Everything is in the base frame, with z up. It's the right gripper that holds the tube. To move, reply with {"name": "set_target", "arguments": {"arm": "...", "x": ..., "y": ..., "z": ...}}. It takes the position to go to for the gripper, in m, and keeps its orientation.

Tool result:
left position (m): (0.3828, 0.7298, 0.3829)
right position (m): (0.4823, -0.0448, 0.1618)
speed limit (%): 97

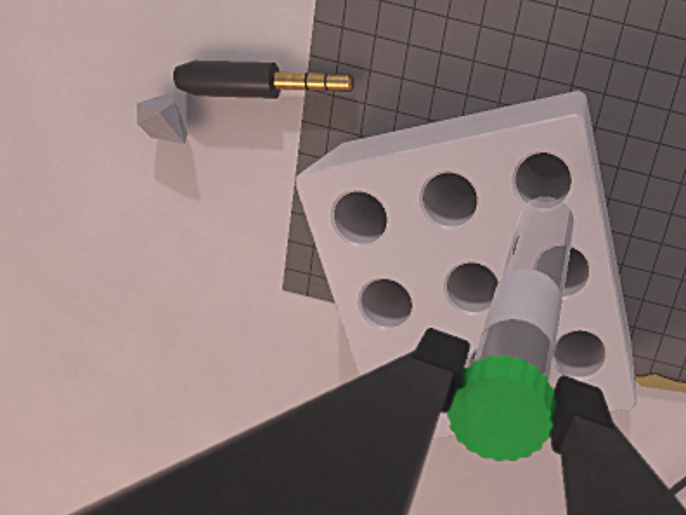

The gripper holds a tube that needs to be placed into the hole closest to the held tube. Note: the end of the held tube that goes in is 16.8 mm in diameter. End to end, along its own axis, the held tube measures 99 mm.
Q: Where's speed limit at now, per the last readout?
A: 97%
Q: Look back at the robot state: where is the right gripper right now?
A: (0.4823, -0.0448, 0.1618)
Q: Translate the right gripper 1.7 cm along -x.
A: {"name": "set_target", "arguments": {"arm": "right", "x": 0.4653, "y": -0.0448, "z": 0.1618}}
